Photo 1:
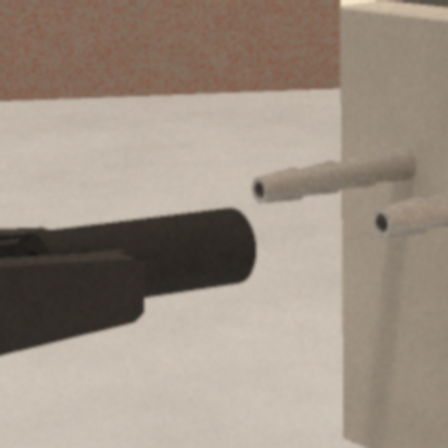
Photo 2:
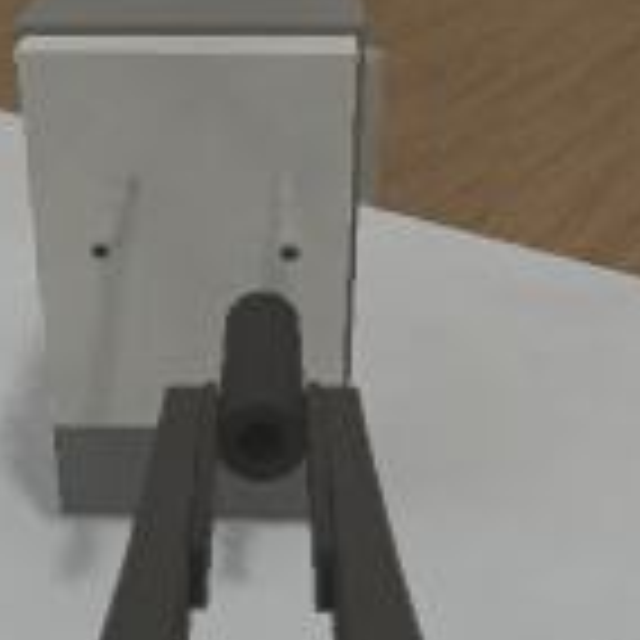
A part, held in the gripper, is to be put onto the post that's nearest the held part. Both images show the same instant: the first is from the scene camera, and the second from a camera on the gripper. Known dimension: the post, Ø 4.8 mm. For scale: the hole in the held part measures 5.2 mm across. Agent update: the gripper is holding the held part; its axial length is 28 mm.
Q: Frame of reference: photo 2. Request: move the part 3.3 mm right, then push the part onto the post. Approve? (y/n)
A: No. Swing the part's rear end 3° away from the camera, pivoting on its leading end. Then make that move, and guide it straight on.
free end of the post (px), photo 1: (381, 223)
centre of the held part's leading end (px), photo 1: (235, 245)
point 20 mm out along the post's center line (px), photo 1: (252, 249)
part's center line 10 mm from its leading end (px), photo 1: (167, 254)
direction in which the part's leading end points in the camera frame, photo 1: [0.83, -0.16, 0.53]
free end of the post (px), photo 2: (288, 253)
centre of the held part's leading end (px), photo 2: (262, 324)
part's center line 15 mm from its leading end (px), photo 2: (262, 381)
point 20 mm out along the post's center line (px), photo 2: (288, 322)
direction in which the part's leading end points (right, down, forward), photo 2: [0.02, -0.41, 0.91]
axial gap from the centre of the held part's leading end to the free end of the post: 20.2 mm
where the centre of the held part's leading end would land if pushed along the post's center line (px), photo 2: (265, 254)
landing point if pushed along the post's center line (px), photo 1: (365, 219)
